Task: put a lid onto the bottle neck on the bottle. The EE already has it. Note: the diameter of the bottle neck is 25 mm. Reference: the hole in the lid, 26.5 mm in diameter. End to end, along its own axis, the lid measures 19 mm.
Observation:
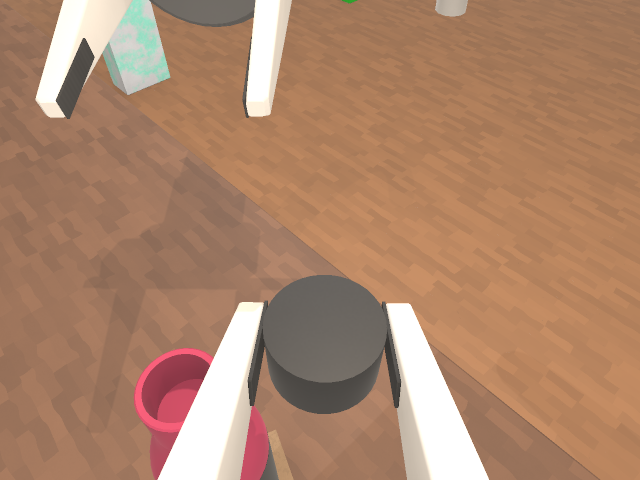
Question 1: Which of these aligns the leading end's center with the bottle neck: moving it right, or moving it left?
Left
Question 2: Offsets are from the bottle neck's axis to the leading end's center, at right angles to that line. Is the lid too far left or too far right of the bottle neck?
right
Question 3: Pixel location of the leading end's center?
(323, 359)
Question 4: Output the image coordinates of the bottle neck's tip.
(178, 386)
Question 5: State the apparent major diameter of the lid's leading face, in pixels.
111
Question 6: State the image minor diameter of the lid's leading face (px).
101
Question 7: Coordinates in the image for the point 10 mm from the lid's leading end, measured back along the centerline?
(324, 341)
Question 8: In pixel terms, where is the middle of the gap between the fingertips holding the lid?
(324, 312)
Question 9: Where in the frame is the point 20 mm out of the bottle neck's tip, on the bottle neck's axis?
(160, 352)
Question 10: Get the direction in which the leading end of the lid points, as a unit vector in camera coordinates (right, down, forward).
[-0.01, 0.67, 0.74]
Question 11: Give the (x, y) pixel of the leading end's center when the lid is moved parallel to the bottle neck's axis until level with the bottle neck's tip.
(323, 370)
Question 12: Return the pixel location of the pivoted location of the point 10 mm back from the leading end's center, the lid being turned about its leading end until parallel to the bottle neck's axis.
(323, 341)
